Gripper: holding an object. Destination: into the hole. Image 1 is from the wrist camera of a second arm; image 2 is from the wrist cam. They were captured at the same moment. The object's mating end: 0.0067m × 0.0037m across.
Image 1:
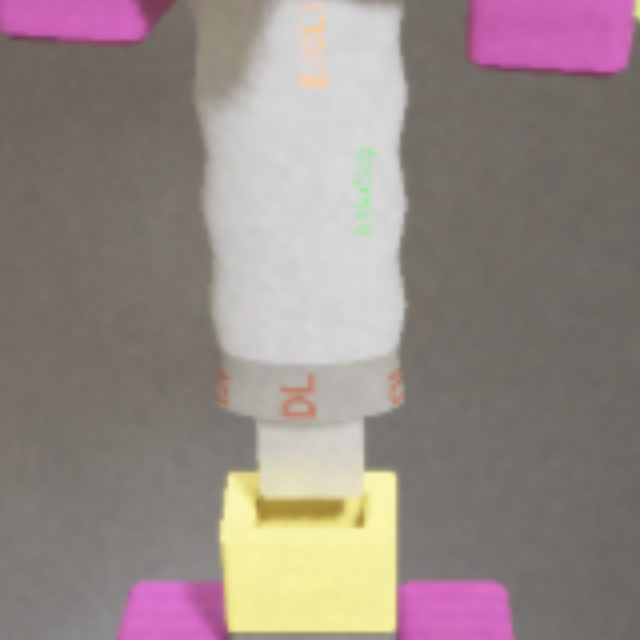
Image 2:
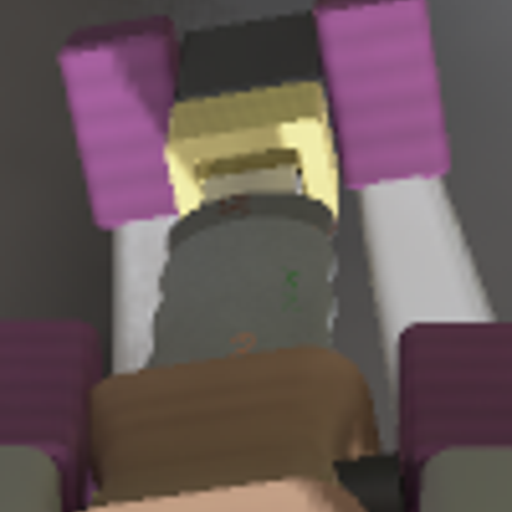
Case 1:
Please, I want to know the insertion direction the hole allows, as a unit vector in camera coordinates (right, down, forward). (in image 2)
[0.00, -0.48, 0.88]

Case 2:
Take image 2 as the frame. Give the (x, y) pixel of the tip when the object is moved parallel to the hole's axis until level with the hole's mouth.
(255, 182)

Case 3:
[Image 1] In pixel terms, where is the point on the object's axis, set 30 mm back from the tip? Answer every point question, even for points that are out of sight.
(297, 18)

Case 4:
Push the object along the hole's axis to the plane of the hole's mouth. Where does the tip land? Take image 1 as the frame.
(314, 506)

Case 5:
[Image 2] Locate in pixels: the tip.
(254, 194)

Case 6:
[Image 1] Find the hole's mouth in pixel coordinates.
(310, 506)

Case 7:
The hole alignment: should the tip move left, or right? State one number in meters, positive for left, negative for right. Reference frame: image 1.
0.000

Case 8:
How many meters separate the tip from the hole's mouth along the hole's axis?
0.002 m

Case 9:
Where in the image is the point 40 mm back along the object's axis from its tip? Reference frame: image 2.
(226, 490)

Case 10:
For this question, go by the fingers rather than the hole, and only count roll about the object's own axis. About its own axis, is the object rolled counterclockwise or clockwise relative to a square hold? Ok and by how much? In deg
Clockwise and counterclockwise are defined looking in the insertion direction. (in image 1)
Counterclockwise, 10°

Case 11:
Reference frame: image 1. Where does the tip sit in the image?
(313, 482)

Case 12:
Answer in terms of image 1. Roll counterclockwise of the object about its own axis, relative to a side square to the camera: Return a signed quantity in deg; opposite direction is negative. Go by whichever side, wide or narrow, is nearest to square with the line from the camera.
-3

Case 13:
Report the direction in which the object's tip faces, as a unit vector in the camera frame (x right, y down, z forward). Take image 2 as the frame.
[0.01, -0.47, 0.88]

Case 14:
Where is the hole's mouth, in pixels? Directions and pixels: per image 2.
(252, 183)

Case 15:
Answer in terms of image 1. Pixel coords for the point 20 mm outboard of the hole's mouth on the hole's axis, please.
(301, 225)

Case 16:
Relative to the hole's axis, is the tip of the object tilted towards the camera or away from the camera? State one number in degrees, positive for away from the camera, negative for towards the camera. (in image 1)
-1

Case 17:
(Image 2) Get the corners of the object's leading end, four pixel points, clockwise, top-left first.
(203, 177), (296, 163), (305, 210), (213, 224)

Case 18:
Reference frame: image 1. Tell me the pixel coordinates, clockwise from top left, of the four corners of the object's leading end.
(263, 467), (364, 466), (364, 497), (260, 498)

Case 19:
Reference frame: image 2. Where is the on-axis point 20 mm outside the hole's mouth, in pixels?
(241, 311)
